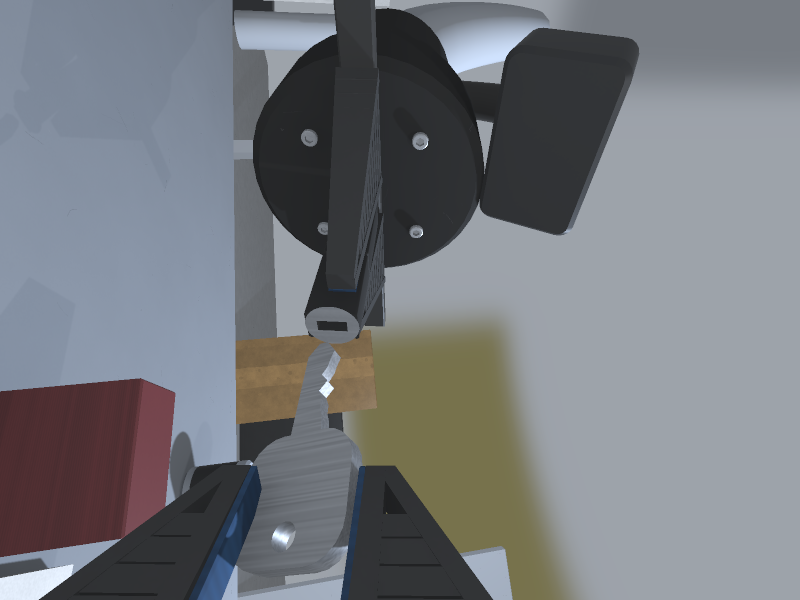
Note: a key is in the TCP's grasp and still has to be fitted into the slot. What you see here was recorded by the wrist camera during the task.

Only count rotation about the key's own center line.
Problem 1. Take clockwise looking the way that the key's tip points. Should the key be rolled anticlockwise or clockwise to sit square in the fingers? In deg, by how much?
Clockwise, 21.9 degrees
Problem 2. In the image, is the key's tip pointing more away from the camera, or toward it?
Away
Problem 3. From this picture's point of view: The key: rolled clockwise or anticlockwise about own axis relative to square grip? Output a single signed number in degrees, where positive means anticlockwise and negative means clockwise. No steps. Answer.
+21.9
